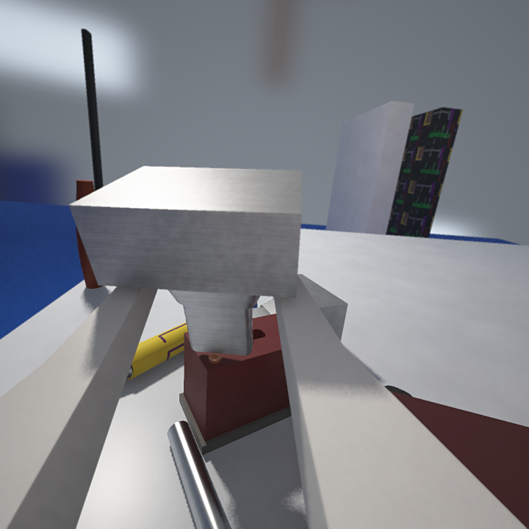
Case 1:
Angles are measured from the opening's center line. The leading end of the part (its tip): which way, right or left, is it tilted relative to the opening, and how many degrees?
Right, 6°

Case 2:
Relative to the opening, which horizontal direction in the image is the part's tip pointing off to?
Right

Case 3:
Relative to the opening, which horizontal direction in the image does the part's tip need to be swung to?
Left

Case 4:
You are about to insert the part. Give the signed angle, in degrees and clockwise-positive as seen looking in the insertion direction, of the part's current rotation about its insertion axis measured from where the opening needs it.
+37°

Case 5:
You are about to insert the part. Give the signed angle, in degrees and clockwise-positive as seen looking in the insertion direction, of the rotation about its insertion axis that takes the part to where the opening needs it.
-37°

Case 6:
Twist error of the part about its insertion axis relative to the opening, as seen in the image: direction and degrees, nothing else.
clockwise 37°

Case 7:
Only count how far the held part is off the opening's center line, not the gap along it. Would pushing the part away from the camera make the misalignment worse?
No

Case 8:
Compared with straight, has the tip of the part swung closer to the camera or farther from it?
farther

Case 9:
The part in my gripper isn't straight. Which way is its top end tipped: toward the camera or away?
Toward the camera.

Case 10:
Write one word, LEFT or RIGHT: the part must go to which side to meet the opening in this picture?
RIGHT

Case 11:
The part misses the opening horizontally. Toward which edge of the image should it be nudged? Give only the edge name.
right

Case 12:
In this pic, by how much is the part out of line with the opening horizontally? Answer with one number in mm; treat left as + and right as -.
+7.7 mm

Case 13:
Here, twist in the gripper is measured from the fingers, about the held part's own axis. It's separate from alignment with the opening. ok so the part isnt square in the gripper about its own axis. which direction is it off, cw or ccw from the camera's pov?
cw

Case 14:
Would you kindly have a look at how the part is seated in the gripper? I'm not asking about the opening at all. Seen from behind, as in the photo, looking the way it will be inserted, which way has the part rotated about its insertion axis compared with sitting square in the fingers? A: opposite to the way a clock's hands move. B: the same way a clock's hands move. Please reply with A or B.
B
